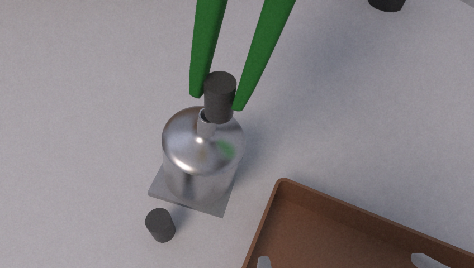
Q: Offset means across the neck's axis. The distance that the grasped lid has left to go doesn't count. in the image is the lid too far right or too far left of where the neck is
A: too far right
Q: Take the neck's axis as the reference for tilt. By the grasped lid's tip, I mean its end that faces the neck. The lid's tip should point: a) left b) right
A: a
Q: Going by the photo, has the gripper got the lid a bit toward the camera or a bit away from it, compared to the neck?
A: A bit toward the camera, 2.2 mm.
